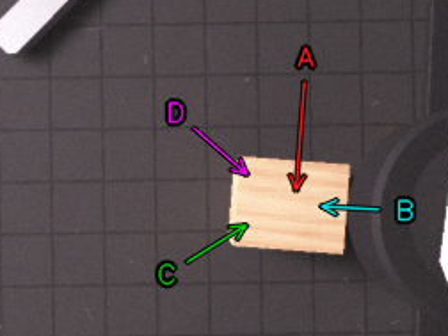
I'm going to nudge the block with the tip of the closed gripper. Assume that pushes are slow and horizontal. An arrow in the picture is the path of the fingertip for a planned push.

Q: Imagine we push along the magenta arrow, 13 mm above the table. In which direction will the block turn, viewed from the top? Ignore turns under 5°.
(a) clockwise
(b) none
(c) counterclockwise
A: b
